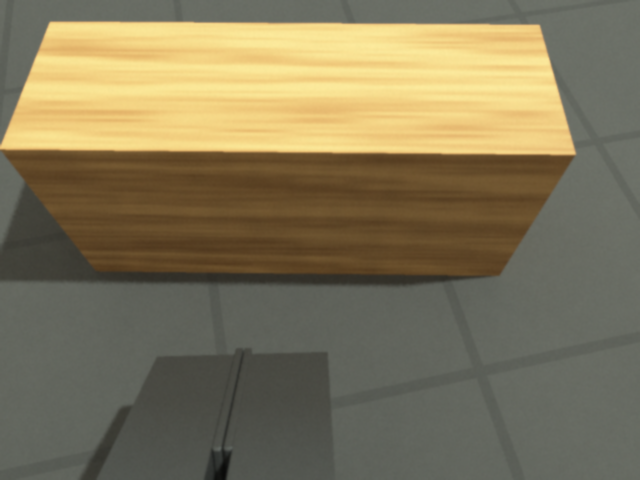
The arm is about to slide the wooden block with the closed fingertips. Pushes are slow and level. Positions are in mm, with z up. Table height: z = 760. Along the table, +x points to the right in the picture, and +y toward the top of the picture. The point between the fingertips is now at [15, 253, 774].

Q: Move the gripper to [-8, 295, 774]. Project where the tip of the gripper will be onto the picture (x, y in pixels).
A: [134, 170]

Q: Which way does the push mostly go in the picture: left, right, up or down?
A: up

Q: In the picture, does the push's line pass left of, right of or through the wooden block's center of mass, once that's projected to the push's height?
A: Left of it

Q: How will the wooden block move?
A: It slides, and turns clockwise by about 25° (seen from above).

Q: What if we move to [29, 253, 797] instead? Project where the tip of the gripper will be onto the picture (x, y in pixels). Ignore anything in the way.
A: [355, 350]
